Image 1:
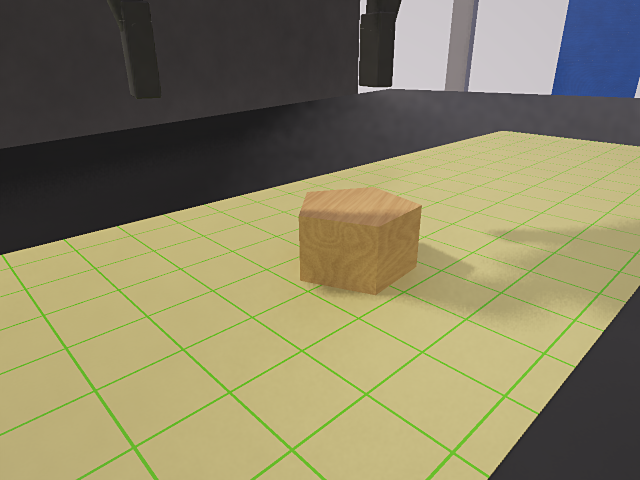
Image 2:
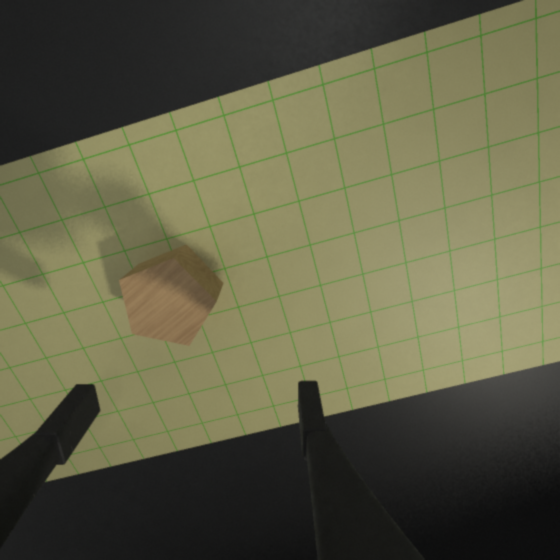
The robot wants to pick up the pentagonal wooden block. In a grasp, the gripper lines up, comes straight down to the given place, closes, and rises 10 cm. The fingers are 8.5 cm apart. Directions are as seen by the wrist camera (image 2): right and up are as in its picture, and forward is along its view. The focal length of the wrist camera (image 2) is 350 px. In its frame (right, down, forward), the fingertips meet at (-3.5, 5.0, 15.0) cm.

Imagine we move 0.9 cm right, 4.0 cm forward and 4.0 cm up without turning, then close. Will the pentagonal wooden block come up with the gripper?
No.
